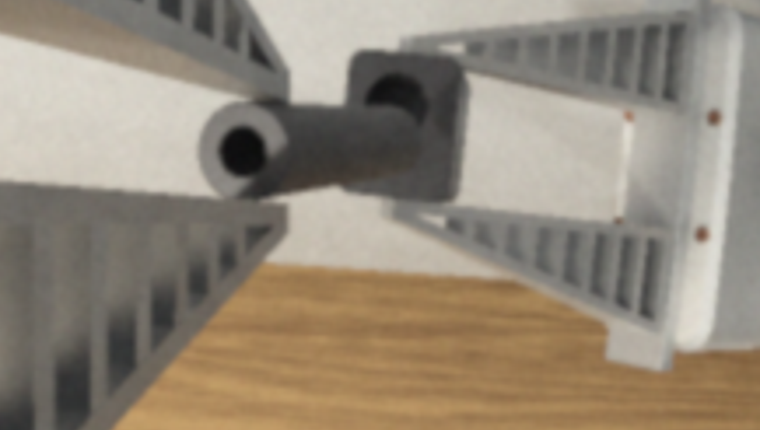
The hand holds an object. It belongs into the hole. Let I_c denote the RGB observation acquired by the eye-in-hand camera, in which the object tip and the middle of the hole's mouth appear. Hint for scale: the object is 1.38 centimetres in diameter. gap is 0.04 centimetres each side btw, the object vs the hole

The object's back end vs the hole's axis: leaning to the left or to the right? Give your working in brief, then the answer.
Tip at (388, 141)
50 mm back along its center line: (302, 147)
If it were straight, that would be at (347, 122)
The difference has a component of 45.5 px to the left
At about 6.39 px/mm, that's 45.5 / 6.39 = 7.1 mm
Its back end leans asin(7.1 / 50) = 8° that way, so its tip points to the right
Answer: left
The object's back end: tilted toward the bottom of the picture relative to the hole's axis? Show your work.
Tip at (388, 141)
50 mm back along its center line: (302, 147)
If it were straight, that would be at (347, 122)
The difference has a component of 24.1 px toward the bottom of the picture
At about 6.47 px/mm, that's 24.1 / 6.47 = 3.7 mm
Its back end leans asin(3.7 / 50) = 4° that way, so its tip points toward the top of the picture
Answer: yes
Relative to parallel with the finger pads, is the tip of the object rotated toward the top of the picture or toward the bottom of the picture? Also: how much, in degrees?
up, 5°
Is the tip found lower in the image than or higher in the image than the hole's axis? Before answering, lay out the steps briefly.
Tip at (388, 141), hole at (396, 104)
Gap along the axis ≈ 27.6 mm
Pushed straight in, it lands at (404, 149)
Its miss has a component of 44.6 px toward the bottom of the picture
Scale that way ≈ 4.48 px/mm
Offset = 44.6 / 4.48 = 10.0 mm
Answer: lower
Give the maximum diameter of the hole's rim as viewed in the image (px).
65 px
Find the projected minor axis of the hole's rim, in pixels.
64 px
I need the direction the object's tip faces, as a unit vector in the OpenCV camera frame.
[0.30, -0.10, 0.95]
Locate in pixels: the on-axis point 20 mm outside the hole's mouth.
(384, 95)
